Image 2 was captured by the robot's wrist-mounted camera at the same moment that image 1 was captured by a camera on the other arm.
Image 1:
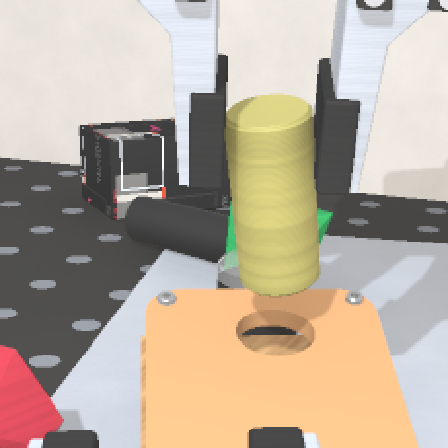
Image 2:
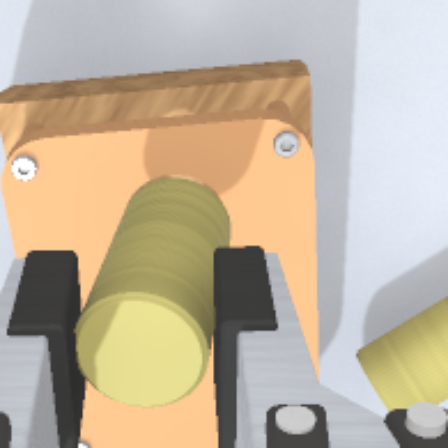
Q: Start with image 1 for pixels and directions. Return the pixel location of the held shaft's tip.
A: (280, 277)

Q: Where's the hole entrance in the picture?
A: (275, 331)

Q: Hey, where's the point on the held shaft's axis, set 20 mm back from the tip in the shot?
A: (274, 205)

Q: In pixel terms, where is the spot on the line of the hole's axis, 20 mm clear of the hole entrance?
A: (280, 265)

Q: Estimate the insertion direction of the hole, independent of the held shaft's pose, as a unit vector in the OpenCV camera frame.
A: [-0.04, 0.74, 0.68]

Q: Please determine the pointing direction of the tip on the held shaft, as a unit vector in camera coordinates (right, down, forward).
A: [0.10, 0.76, 0.65]

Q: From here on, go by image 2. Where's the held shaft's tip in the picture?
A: (177, 226)

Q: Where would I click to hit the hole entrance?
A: (175, 221)

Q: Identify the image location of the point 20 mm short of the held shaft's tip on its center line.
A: (162, 277)

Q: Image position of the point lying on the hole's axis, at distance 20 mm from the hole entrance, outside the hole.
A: (175, 271)

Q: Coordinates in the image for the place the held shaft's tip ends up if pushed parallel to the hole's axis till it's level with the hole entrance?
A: (176, 196)

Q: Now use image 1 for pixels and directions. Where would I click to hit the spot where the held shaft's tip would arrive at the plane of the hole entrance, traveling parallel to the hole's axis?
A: (276, 319)

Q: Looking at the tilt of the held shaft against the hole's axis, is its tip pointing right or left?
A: Right

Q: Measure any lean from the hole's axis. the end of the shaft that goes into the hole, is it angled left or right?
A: right

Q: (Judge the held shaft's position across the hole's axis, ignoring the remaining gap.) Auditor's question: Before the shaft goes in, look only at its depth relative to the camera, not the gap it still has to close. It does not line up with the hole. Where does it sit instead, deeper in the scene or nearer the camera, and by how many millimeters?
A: Deeper in the scene, 6 mm

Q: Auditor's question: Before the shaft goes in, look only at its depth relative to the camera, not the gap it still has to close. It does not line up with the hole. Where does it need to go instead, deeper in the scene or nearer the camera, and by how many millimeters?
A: Nearer the camera, 6 mm
